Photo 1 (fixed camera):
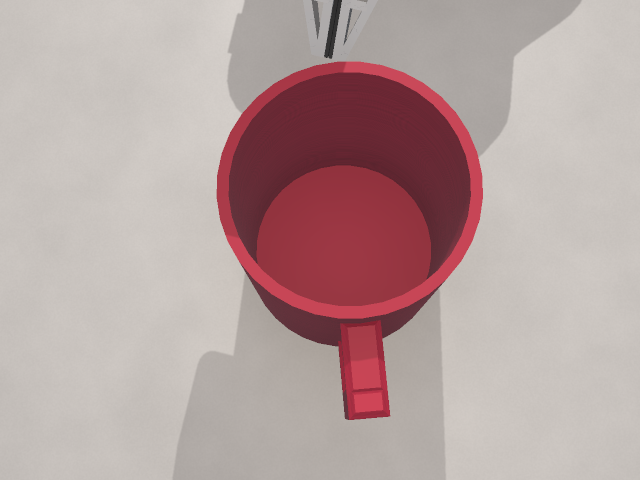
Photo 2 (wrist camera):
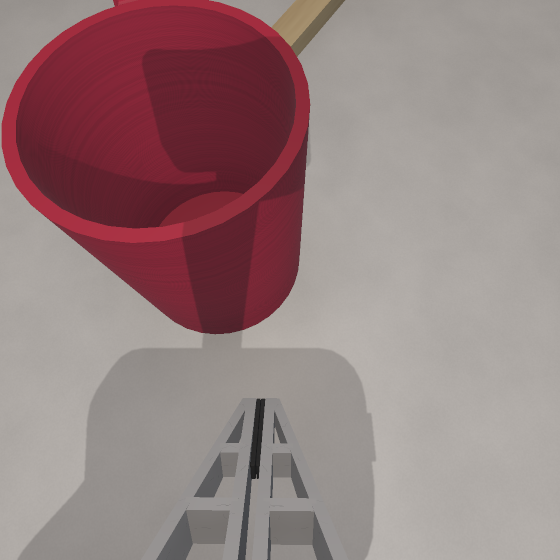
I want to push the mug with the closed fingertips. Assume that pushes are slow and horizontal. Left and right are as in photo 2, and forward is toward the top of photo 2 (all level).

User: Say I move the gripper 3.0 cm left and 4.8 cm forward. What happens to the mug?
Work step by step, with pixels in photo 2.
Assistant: The push goes from (261, 404) to (189, 282).
In photo 2, it goes mostly up.
The center of mass is at (199, 200). Projected to the push's height, it's at (208, 221).
The push's line passes left of the center of mass.
Pushing up, left of the center of mass, turns it clockwise.
Answer: It slides, and turns clockwise by about 15° (seen from above).

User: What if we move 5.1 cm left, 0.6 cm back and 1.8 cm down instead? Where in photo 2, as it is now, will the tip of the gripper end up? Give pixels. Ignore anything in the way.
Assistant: (139, 422)

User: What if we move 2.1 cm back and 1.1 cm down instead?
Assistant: (262, 463)

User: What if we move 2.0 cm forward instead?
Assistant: (262, 351)

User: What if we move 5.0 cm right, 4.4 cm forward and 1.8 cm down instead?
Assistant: (376, 303)

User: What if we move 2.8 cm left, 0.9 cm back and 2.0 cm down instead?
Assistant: (196, 428)

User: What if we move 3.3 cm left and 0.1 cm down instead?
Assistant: (172, 405)
